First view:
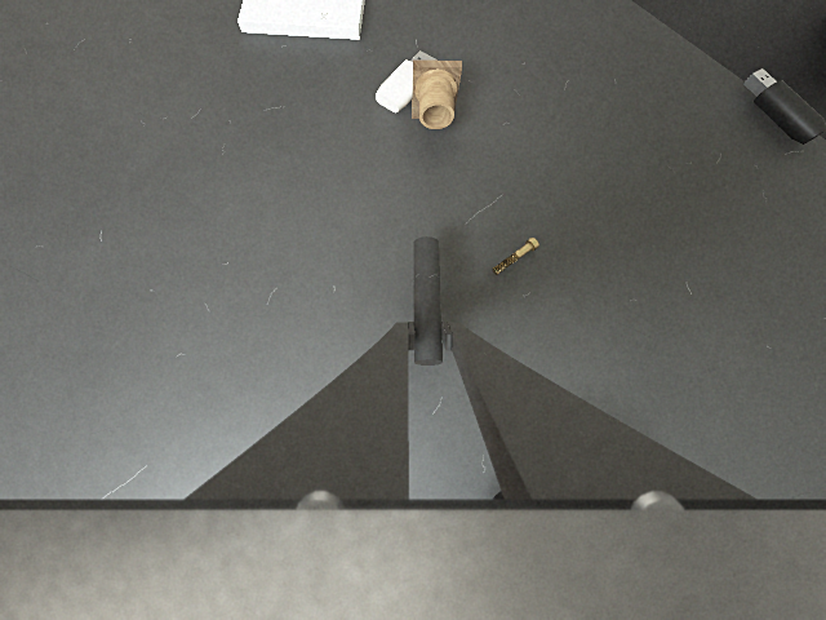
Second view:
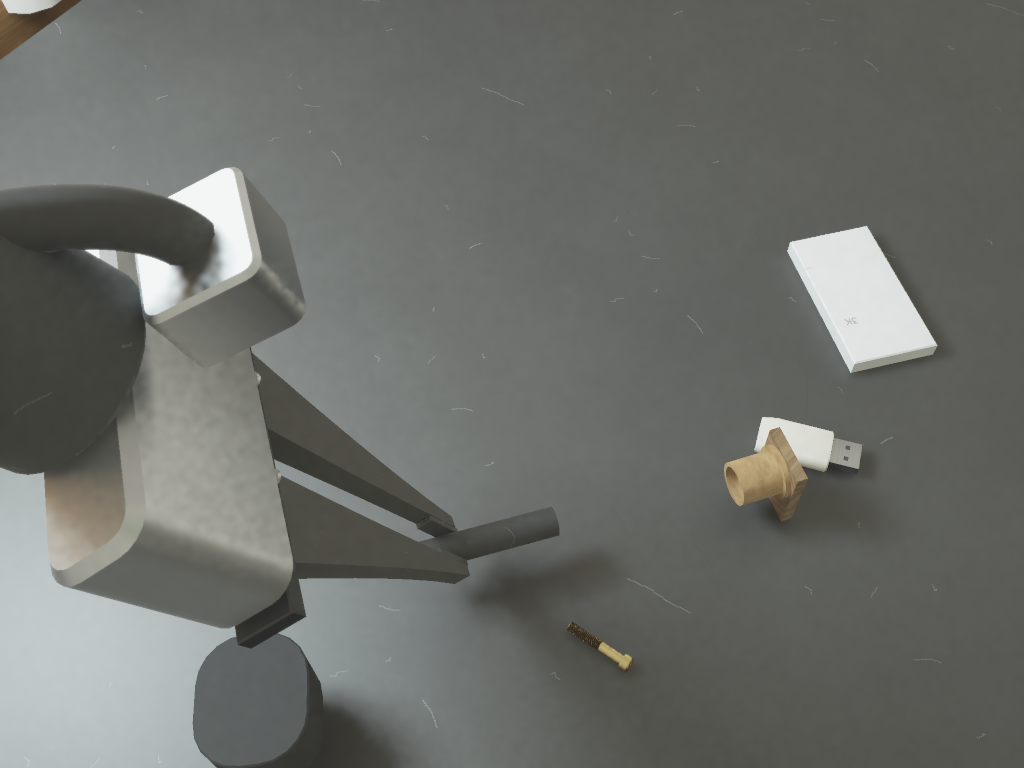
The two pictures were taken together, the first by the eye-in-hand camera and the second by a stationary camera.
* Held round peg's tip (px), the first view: (426, 243)
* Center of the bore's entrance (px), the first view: (436, 116)
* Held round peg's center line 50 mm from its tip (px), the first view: (428, 354)
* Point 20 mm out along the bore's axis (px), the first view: (437, 149)
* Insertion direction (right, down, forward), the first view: [0.00, -0.95, 0.30]
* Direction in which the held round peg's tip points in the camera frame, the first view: [0.00, -0.93, 0.36]
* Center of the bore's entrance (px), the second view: (733, 484)
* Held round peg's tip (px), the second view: (554, 521)
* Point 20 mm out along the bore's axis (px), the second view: (685, 498)
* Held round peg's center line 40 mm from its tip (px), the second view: (452, 548)
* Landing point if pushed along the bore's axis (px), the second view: (726, 469)
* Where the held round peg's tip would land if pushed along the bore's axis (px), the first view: (423, 115)

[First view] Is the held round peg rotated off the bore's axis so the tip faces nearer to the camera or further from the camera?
Further

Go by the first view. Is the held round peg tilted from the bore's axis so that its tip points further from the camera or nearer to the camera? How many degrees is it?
Further, 3 deg
